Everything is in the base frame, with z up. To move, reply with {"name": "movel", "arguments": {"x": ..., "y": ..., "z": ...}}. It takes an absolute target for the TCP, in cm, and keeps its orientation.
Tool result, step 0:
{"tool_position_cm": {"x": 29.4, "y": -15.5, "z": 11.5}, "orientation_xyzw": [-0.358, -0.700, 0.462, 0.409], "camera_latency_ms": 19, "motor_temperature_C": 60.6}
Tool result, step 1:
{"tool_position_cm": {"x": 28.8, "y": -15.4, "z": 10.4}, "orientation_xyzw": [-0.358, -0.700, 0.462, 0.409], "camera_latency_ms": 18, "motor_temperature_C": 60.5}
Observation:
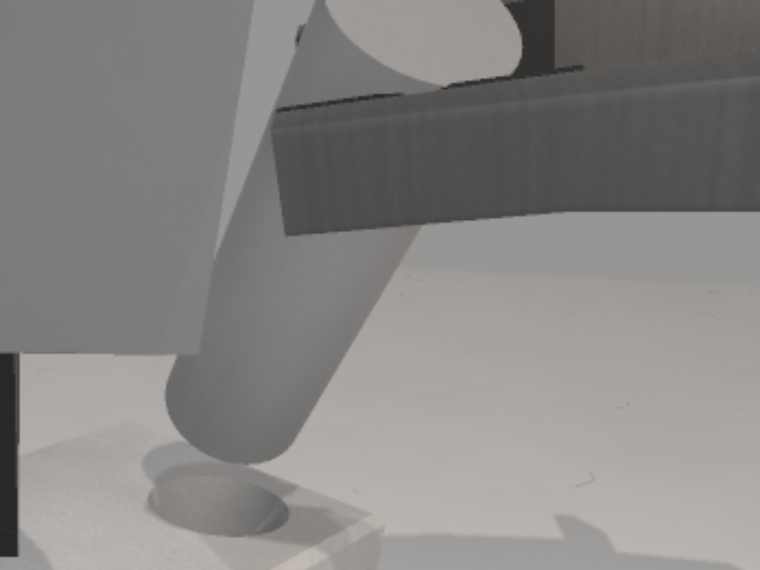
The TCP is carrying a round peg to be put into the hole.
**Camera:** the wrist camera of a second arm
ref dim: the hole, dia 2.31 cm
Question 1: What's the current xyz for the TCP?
{"x": 28.8, "y": -15.4, "z": 10.4}
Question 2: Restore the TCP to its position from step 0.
{"name": "movel", "arguments": {"x": 29.4, "y": -15.5, "z": 11.5}}
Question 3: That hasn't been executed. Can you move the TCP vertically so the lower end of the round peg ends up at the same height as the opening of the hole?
{"name": "movel", "arguments": {"x": 28.8, "y": -15.4, "z": 8.7}}
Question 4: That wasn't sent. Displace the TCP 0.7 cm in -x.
{"name": "movel", "arguments": {"x": 28.1, "y": -15.4, "z": 10.4}}
